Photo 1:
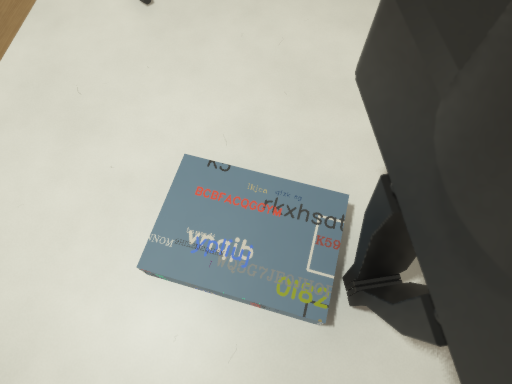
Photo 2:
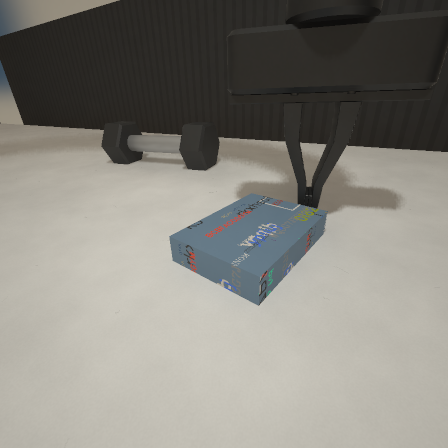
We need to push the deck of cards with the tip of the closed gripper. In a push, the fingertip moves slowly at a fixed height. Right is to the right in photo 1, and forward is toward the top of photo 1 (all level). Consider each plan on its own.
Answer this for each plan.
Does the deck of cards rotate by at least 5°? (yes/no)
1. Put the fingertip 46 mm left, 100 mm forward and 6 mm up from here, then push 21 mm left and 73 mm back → yes
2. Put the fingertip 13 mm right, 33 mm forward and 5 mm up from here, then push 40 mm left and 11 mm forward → yes
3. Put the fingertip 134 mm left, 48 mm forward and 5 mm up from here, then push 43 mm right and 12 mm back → no
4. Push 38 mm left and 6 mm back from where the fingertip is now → yes
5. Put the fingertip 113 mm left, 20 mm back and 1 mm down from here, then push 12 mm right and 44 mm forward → yes
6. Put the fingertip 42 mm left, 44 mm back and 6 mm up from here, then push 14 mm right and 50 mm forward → yes
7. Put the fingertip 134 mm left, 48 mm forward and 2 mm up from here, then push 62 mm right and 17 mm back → no
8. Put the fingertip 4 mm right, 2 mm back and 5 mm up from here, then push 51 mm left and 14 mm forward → yes
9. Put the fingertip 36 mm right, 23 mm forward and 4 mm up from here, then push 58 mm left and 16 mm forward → yes
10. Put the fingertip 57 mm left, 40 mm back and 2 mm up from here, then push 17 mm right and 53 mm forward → yes
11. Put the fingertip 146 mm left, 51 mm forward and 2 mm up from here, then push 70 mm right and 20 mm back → no
